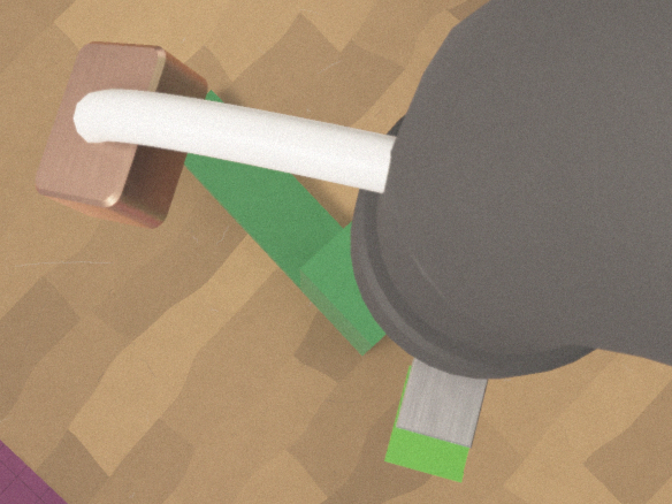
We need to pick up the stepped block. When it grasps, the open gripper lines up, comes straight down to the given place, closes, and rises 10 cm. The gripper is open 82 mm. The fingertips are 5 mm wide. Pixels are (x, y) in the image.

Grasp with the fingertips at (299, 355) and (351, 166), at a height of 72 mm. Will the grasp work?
No
